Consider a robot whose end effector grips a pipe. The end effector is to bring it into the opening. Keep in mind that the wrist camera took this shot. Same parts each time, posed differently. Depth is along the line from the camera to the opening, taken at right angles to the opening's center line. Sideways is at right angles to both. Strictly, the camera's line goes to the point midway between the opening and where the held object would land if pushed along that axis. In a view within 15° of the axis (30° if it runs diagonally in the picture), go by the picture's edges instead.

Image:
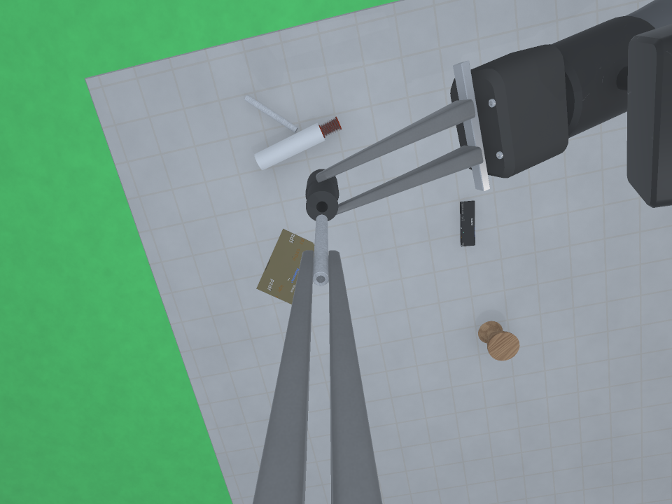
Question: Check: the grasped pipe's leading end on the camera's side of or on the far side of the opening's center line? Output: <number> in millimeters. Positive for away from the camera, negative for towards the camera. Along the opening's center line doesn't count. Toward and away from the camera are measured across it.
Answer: 3.5

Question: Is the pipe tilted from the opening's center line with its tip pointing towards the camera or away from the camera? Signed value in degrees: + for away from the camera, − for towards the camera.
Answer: -2

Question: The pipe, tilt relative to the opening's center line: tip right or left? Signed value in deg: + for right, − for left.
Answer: 0

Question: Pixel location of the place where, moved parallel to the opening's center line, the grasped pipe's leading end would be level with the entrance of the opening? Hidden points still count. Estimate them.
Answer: x=321, y=212

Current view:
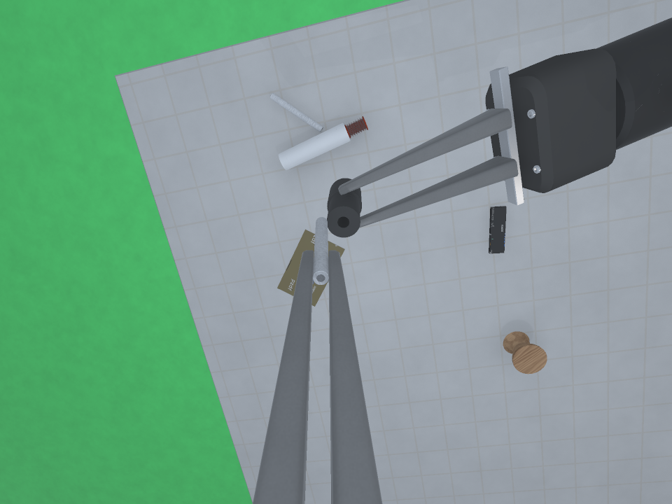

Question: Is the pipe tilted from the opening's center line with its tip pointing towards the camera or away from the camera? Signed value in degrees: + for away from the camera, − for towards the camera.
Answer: 2

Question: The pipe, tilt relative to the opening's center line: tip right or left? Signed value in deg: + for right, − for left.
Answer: -4

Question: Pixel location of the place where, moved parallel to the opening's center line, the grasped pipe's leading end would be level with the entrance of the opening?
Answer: x=322, y=220

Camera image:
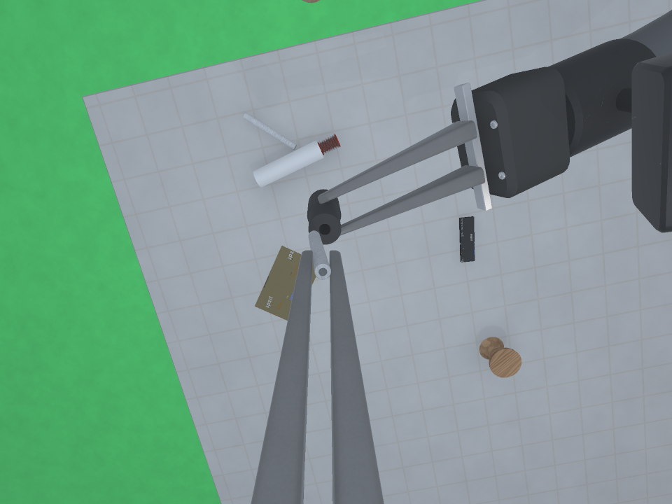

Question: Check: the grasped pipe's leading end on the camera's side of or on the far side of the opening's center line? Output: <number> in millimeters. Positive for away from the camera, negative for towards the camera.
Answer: 2.1

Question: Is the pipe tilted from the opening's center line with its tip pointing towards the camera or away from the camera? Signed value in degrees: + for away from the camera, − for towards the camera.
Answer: 8

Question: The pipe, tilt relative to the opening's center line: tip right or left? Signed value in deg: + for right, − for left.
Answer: -4

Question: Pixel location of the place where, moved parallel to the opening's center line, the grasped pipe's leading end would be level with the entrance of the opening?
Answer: x=314, y=232

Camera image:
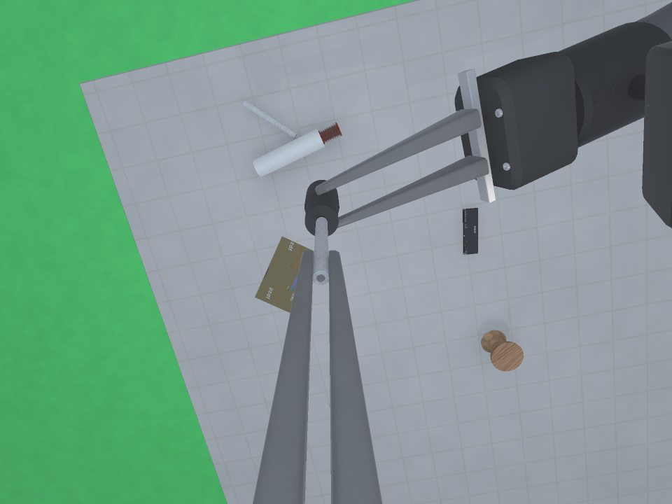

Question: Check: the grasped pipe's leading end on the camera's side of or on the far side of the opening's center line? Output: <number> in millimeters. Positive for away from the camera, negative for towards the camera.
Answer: 0.0

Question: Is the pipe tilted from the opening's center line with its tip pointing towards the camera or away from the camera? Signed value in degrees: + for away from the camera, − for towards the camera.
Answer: 0

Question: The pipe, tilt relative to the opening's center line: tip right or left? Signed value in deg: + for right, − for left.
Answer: 0

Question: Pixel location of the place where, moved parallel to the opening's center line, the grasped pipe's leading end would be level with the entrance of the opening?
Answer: x=321, y=221

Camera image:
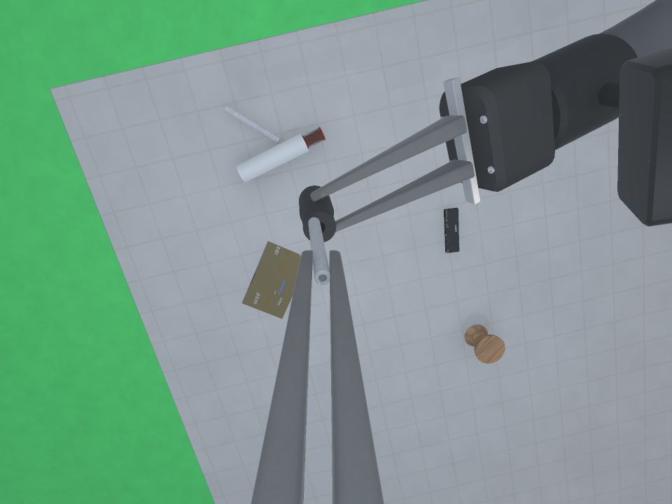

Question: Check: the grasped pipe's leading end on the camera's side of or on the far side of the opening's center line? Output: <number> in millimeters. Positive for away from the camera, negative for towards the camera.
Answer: -4.9

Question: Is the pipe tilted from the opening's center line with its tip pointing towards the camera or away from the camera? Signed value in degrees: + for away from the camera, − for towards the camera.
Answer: 0

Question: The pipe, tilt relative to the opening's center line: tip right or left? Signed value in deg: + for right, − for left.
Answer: 0

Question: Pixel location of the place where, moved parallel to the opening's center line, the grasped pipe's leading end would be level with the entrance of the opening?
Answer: x=313, y=220

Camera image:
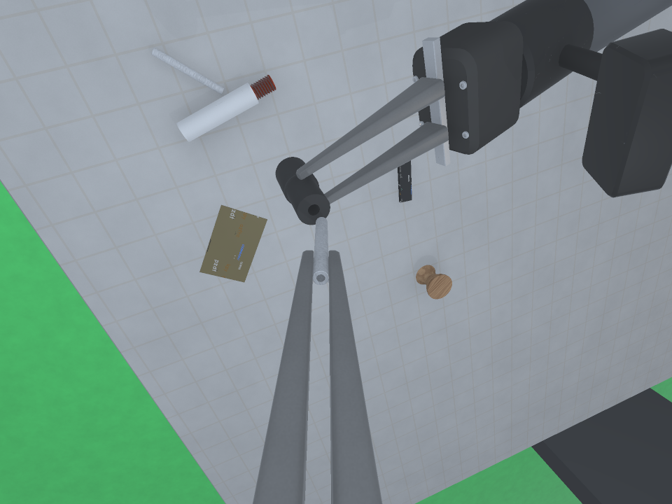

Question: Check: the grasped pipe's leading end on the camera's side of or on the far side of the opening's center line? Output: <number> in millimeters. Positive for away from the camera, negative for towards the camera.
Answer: 7.7

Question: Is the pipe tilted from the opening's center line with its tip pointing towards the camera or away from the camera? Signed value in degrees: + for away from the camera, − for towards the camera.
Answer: 18

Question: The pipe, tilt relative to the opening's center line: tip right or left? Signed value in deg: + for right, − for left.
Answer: 11

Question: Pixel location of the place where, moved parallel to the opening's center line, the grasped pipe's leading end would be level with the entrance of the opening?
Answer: x=319, y=219

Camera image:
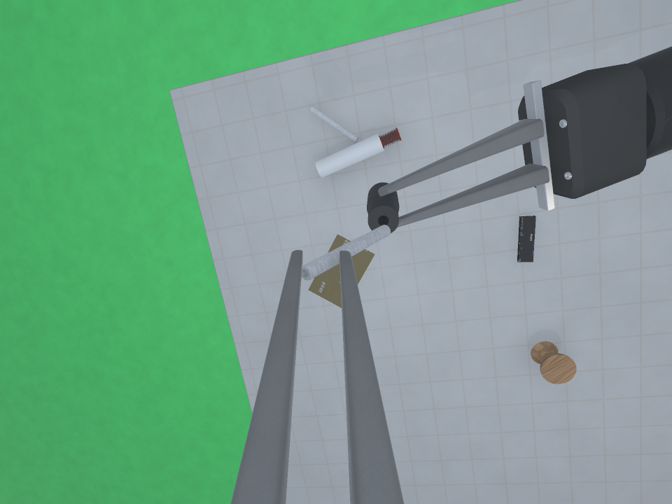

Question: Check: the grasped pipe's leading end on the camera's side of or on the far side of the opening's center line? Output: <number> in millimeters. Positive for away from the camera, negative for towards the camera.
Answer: -5.0

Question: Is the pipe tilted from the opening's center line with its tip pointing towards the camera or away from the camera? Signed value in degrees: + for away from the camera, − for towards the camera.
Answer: 5

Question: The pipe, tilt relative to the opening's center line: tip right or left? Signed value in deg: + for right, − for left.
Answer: 32

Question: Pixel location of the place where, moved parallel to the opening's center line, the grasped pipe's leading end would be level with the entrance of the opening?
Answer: x=384, y=213

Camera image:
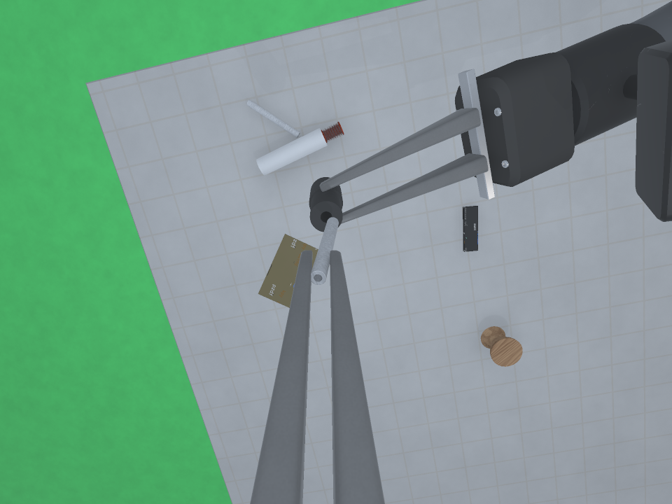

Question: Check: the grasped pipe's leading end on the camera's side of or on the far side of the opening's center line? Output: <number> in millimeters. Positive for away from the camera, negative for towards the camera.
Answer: 0.3

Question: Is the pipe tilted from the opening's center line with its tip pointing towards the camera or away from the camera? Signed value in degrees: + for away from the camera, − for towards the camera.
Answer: 0

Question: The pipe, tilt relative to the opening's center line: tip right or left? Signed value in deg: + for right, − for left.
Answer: 7

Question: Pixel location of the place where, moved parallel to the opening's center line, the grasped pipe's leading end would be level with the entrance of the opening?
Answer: x=332, y=217
